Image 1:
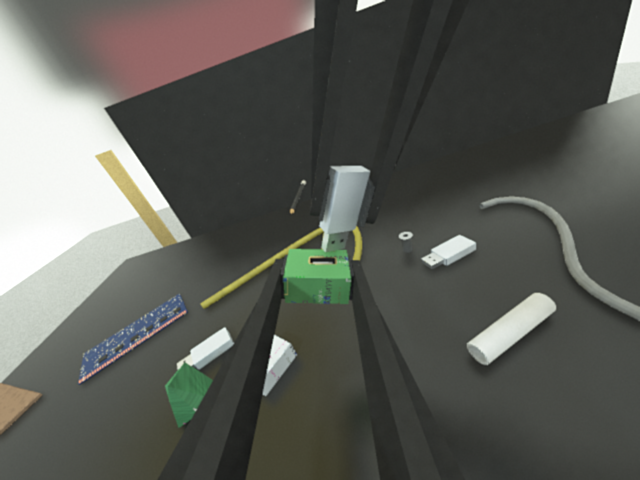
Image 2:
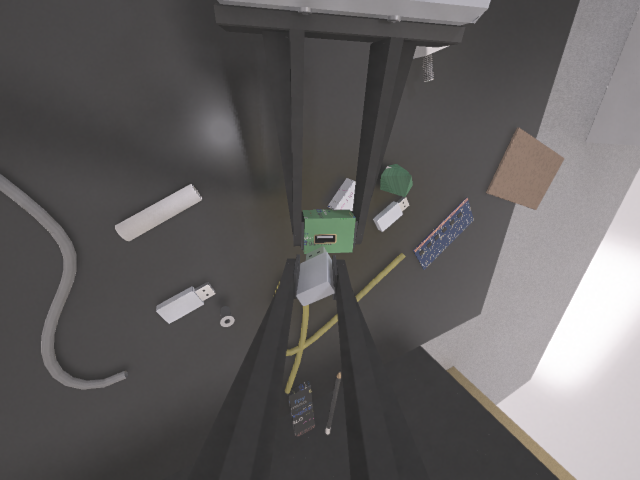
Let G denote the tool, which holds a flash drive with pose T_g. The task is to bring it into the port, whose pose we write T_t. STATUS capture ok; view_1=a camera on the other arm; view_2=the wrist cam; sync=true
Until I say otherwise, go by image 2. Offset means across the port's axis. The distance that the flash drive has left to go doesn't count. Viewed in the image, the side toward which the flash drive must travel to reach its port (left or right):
Right
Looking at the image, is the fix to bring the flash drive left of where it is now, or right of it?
The fix is to bring it right.
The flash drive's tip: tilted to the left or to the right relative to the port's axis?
Right
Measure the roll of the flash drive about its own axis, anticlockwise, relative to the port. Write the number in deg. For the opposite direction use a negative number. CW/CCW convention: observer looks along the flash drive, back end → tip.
29
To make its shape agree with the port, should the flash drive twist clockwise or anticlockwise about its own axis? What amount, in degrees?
29° clockwise
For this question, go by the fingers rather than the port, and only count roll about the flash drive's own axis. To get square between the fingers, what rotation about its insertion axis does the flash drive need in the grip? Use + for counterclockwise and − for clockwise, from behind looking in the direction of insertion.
-29°
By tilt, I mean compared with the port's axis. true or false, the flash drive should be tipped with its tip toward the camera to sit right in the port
true
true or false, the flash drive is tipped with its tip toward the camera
false
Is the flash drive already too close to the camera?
No
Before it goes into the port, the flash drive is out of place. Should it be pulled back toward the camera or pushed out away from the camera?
Pulled back
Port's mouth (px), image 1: [322, 260]
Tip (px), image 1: [333, 248]
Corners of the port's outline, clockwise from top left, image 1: [310, 257], [335, 257], [335, 263], [309, 263]
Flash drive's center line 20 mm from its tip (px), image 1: [340, 214]
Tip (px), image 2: [316, 252]
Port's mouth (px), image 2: [325, 238]
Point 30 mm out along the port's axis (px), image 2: [334, 264]
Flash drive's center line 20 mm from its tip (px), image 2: [316, 269]
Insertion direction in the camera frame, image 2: [-0.13, -0.43, 0.89]
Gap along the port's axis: 2.1 mm
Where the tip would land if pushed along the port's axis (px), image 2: [316, 251]
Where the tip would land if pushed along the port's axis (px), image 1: [333, 251]
